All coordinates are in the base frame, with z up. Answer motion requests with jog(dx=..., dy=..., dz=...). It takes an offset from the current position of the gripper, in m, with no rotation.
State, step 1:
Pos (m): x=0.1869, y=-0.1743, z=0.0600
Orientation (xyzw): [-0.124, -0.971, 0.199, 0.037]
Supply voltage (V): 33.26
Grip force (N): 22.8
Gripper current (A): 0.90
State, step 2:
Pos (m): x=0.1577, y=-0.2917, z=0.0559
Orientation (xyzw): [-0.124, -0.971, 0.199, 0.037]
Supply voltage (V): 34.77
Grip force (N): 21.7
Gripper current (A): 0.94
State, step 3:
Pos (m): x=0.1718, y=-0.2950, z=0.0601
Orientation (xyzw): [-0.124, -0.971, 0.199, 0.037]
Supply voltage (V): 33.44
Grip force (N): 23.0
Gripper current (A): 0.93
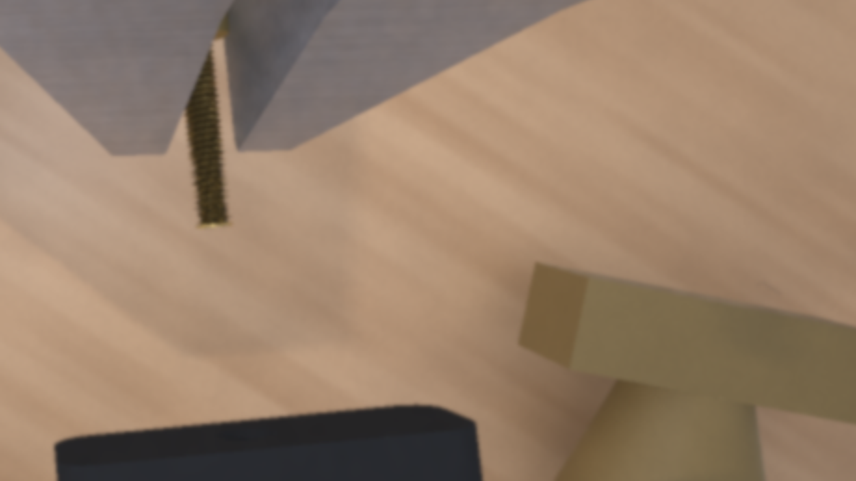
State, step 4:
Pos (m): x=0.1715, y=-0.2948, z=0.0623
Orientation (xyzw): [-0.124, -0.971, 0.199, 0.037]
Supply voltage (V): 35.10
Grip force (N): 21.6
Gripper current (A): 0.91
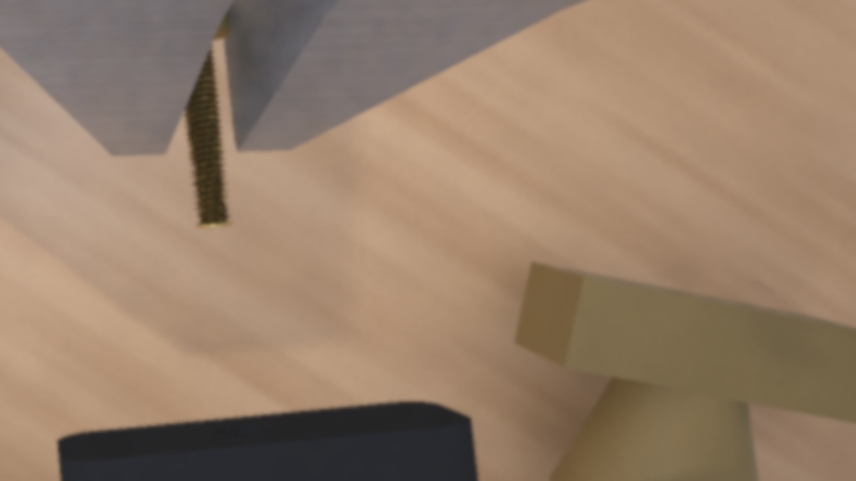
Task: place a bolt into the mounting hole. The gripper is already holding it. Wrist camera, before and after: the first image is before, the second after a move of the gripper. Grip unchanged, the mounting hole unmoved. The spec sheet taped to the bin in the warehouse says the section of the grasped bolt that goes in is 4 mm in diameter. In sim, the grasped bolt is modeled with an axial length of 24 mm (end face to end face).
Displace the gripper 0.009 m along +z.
jog(dx=0.0000, dy=0.0000, dz=0.0090)
